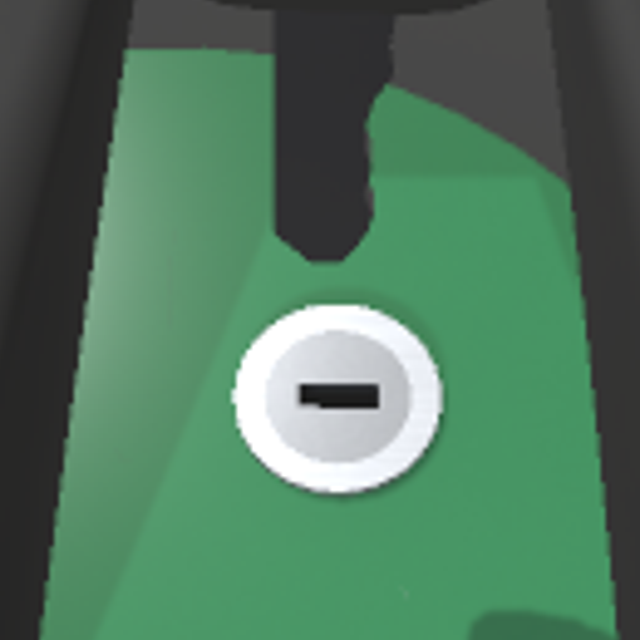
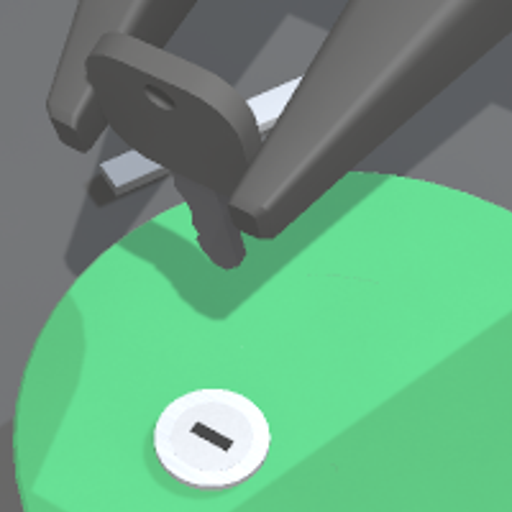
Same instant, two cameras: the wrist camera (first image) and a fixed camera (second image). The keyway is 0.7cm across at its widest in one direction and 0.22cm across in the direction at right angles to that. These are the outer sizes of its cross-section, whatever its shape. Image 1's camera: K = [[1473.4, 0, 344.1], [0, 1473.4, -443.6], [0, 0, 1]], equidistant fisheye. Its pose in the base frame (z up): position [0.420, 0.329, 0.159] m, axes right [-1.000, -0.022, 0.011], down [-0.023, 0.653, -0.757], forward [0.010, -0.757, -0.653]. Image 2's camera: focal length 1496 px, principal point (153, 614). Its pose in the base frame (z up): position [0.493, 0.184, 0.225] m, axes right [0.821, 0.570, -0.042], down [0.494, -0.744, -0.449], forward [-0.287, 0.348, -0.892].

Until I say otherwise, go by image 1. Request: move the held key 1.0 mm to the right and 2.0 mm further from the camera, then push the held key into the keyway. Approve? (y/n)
No. Tilt the held key's upper end 15° nearer to the camera, pivoting on its lower end. Then make that move, and slide it straight in.
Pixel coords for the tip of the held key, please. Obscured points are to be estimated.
(326, 250)
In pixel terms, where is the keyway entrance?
(337, 396)
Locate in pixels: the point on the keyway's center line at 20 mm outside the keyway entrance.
(339, 323)
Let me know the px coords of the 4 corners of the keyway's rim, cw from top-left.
(298, 383), (378, 385), (377, 408), (297, 406)
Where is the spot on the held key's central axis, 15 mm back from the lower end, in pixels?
(333, 93)
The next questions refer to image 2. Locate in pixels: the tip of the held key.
(224, 260)
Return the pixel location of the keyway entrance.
(211, 436)
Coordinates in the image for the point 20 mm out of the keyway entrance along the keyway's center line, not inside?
(210, 359)
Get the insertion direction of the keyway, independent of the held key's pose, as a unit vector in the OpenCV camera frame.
[0.04, 0.45, 0.89]
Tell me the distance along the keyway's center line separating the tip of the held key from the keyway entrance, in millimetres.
40.0 mm
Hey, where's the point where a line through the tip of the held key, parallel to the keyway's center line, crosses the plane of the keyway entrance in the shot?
(224, 430)
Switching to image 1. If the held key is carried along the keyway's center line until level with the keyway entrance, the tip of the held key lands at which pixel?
(325, 416)
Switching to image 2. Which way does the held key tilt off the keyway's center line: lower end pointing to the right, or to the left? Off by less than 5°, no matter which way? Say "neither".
Right
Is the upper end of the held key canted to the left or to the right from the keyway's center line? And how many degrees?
Left, 9°
